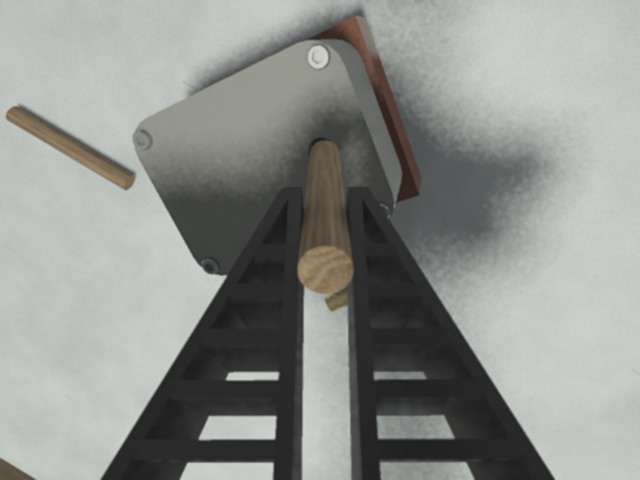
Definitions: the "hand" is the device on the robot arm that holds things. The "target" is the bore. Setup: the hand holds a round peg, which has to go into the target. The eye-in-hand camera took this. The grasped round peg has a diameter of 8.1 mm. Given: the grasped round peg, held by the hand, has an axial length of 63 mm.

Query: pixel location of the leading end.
x=324, y=155
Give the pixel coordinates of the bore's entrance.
x=321, y=152
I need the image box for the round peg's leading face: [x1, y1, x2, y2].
[310, 140, 339, 169]
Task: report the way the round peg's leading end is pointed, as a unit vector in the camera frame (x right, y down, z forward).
[0.00, -0.44, 0.90]
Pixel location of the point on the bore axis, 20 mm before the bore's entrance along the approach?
x=303, y=170
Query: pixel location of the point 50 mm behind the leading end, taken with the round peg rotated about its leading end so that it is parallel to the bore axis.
x=259, y=224
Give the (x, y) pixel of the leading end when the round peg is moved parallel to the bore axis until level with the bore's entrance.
x=330, y=148
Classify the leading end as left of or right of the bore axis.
Right
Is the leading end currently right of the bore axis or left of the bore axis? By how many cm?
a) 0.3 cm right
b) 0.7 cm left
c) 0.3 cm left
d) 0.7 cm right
a
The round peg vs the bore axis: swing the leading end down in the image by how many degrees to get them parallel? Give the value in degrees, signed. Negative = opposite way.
1
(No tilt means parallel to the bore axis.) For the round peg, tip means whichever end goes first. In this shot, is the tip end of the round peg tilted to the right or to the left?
It's tilted to the left.
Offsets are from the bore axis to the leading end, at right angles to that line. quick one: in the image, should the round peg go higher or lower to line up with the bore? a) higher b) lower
b
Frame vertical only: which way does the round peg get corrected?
Toward the bottom
